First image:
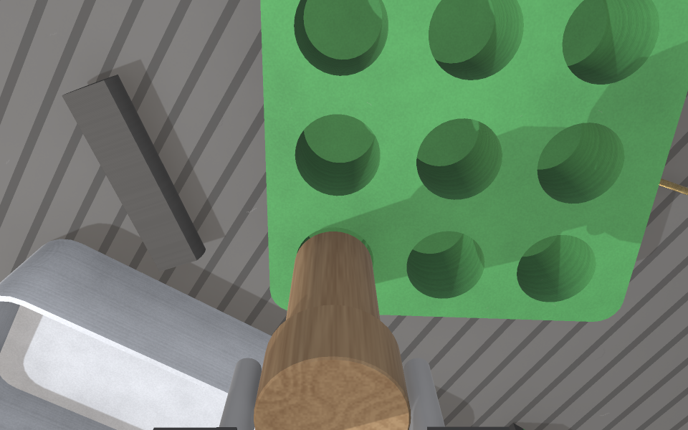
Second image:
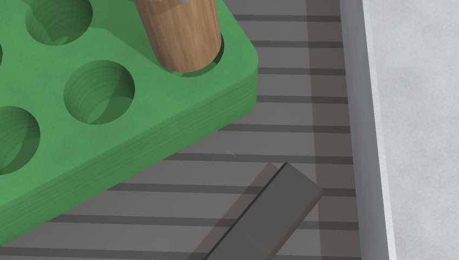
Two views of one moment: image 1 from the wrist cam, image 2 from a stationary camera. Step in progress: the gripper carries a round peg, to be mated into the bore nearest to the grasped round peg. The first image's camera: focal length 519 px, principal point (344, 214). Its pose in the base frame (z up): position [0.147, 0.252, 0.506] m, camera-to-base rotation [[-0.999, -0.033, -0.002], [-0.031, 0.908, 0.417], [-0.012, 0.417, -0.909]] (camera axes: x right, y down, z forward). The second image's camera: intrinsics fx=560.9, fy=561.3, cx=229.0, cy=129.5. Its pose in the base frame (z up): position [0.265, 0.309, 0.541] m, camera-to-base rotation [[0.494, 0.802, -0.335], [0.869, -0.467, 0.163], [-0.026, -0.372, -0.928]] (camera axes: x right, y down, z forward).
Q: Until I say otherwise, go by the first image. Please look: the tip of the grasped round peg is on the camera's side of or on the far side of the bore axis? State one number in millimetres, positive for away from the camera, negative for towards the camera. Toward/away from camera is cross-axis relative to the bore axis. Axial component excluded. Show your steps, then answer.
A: The first image: tip at (333, 266), bore at (334, 262)
The second image: tip at (186, 41), bore at (189, 46)
Let g be the gap along the axis, d the offset away from the first image's camera, and s the offset to the right in the first image
s ≈ -0.4 mm
In the first image it looks 1.7 mm out along the axis: 0.5 g + 0.87 d = 1.7
In the second image it looks -0.8 mm across the axis (right is positive): 0.95 d - 0.3 s = -0.8
Solving: g = 5.1 mm, d = -1.0 mm
Answer: -1.0
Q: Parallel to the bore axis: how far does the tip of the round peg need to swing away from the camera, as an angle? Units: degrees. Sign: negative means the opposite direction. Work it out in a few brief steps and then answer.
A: Tip at (333, 266)
50 mm back along its center line: (332, 352)
If it were straight, that would be at (328, 357)
The difference has a component of 4.9 px towards the camera
At about 2.85 px/mm, that's 4.9 / 2.85 = 1.7 mm
Its rear end leans asin(1.7 / 50) = 2° that way, so its tip points away from the camera
Answer: -2
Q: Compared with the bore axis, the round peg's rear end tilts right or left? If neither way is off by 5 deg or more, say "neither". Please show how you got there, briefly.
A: Tip at (333, 266)
50 mm back along its center line: (332, 352)
If it were straight, that would be at (328, 357)
The difference has a component of 4.6 px right
At about 3.58 px/mm, that's 4.6 / 3.58 = 1.3 mm
Its rear end leans asin(1.3 / 50) = 1° that way, so its tip points left
Answer: neither
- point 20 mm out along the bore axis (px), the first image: (333, 291)
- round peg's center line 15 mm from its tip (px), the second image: (181, 21)
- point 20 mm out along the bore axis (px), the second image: (184, 19)
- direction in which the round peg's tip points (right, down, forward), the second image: [0.07, 0.38, 0.92]
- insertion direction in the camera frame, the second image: [0.03, 0.37, 0.93]
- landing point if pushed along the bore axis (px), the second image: (187, 47)
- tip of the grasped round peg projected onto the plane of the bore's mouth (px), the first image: (333, 260)
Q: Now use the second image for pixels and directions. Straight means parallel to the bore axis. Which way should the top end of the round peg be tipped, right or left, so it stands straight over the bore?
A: It should be tipped right.
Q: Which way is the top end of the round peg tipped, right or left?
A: It's tipped left.
